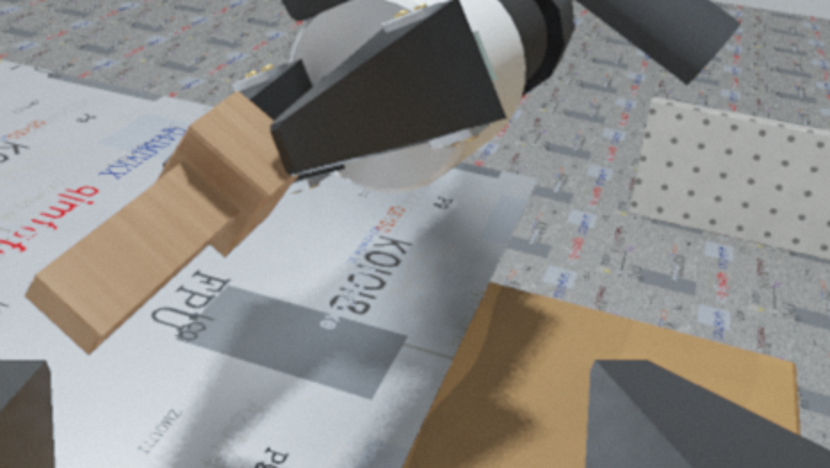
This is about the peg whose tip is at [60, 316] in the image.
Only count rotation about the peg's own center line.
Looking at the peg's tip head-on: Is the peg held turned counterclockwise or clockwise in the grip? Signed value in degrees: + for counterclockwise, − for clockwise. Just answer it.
+29
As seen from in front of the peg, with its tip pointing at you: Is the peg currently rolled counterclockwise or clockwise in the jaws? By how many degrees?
Counterclockwise, 29°
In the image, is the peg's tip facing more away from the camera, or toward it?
Toward
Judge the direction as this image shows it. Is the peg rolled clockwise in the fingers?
No
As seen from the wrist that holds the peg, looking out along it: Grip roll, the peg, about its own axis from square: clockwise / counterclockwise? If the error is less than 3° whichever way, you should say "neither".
Clockwise
